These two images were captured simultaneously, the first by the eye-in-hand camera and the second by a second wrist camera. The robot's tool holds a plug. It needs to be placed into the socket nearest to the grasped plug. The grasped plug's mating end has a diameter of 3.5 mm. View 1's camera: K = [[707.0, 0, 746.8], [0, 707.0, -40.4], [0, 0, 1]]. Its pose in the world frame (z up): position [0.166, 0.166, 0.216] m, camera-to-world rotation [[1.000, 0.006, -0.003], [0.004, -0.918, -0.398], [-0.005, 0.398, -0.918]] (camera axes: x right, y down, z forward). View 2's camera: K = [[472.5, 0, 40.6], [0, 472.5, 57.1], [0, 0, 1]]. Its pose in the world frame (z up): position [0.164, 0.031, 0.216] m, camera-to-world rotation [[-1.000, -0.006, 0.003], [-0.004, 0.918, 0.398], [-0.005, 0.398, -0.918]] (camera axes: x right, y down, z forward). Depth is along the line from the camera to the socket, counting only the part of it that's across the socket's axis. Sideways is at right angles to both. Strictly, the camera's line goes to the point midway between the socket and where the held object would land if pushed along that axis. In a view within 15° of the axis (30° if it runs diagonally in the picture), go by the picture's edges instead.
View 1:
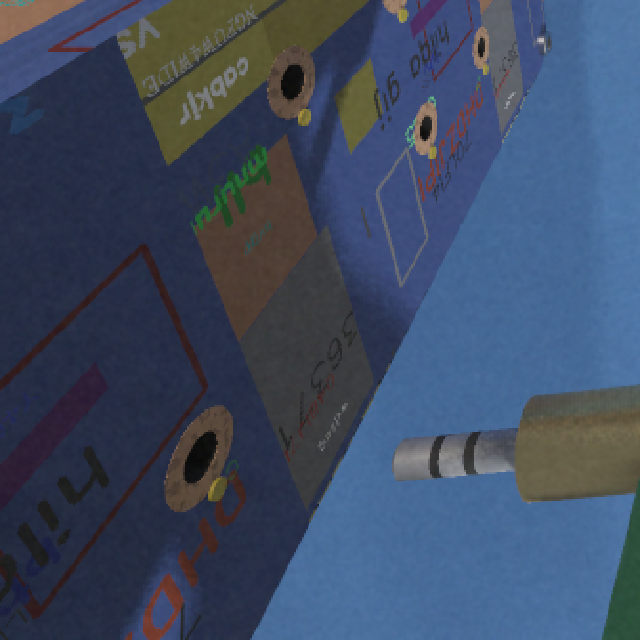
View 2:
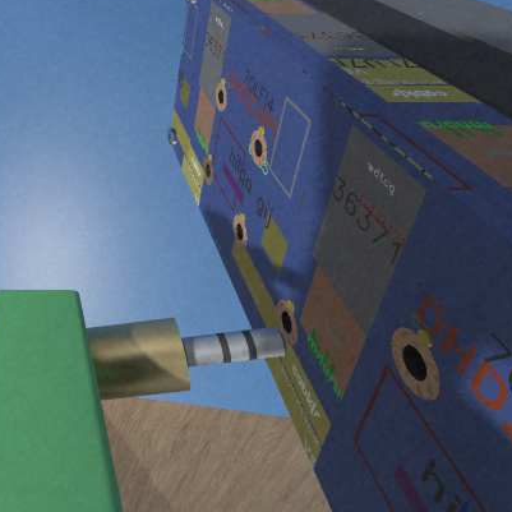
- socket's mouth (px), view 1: [200, 457]
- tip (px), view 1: [398, 460]
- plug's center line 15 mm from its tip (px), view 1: [543, 446]
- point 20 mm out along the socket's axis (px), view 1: [407, 458]
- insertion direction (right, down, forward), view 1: [-1.00, -0.01, 0.00]
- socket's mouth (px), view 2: [414, 362]
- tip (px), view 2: [282, 340]
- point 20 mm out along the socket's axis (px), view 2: [269, 361]
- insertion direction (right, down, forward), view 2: [1.00, 0.01, 0.00]
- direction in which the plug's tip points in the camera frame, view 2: [0.99, -0.16, -0.06]
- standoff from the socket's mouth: 18.0 mm
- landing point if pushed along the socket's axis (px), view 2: [413, 341]
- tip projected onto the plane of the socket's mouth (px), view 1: [217, 458]
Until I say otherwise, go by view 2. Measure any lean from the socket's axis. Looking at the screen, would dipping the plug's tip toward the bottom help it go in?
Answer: Yes
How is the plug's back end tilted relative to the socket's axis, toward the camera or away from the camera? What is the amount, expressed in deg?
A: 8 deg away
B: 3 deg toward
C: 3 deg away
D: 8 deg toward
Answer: A
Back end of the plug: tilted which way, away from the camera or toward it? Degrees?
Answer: Away from the camera, 8°
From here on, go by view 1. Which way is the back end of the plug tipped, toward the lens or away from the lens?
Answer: Toward the lens
